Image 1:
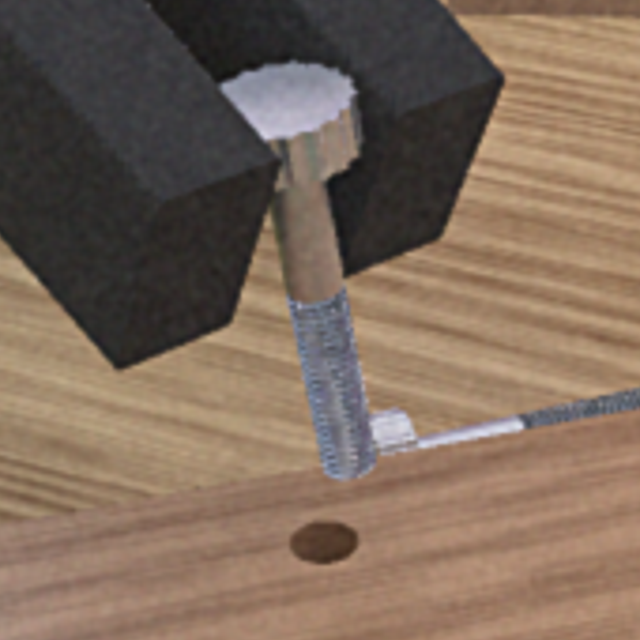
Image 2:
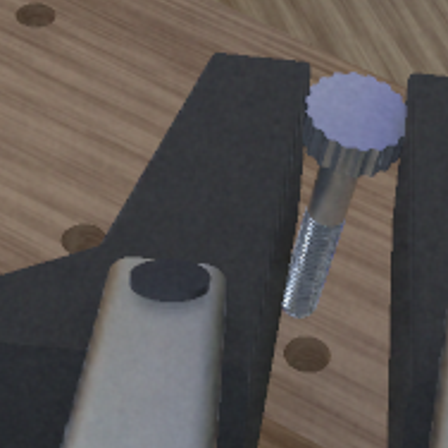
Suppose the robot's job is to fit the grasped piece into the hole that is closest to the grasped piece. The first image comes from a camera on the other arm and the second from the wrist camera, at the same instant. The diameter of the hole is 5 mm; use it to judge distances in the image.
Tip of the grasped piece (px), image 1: (350, 464)
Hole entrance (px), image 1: (324, 542)
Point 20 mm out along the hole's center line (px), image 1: (311, 304)
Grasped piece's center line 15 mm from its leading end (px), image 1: (314, 284)
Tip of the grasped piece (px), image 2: (297, 303)
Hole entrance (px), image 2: (307, 354)
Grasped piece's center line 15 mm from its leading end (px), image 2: (327, 209)
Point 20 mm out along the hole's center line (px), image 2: (329, 220)
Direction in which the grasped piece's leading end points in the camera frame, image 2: [-0.26, 0.66, 0.70]
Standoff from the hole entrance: 6.5 mm
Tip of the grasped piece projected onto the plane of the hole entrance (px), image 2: (291, 344)
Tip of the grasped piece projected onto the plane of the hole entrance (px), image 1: (353, 538)
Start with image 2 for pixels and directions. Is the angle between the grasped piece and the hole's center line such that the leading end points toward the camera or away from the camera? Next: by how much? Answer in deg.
4 degrees away
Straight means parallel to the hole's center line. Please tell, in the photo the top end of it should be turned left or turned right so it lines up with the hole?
left
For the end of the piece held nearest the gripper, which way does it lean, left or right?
right
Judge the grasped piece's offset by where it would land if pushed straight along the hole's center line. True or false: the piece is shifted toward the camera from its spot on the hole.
False
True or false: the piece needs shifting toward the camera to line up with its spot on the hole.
True
